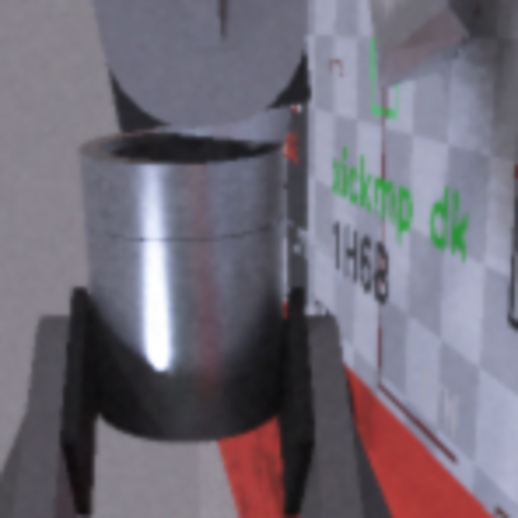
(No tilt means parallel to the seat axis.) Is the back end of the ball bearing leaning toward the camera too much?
No

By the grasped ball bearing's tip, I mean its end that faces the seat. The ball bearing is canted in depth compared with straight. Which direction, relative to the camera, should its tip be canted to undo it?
Away from the camera

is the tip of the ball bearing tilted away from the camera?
no

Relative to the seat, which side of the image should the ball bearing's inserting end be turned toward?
Right

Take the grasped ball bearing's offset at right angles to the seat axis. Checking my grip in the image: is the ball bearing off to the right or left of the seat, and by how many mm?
Right, 4.0 mm
